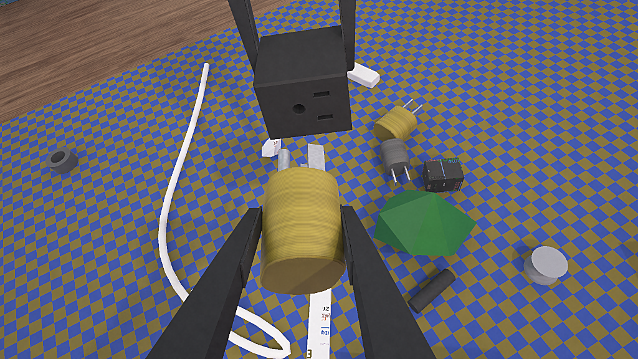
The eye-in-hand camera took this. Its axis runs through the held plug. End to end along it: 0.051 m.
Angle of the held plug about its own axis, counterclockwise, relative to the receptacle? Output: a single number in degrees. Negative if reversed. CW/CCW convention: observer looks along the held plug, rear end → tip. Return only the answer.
-22.5

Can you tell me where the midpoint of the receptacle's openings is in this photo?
(311, 108)

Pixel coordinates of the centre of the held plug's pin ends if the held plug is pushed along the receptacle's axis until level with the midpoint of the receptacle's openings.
(299, 110)

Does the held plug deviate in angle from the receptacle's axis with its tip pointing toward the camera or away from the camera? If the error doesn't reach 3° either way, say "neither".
Toward

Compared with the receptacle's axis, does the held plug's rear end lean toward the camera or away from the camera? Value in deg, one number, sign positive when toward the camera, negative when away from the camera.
-5.8

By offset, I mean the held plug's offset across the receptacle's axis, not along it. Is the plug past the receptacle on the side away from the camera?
Yes

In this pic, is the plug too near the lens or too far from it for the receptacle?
Too far

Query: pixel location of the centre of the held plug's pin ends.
(298, 153)

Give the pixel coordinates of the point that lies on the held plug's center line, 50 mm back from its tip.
(301, 273)

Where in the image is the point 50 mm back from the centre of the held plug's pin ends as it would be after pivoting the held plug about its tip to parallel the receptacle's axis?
(296, 266)

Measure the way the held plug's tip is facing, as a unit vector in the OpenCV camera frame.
[-0.06, -0.81, 0.59]

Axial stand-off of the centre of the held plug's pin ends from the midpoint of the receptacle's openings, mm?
28.0 mm

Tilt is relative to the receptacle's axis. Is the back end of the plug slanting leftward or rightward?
It slants rightward.

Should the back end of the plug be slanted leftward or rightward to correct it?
It should be slanted leftward.

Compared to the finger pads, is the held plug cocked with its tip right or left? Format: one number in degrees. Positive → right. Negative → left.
-1.6
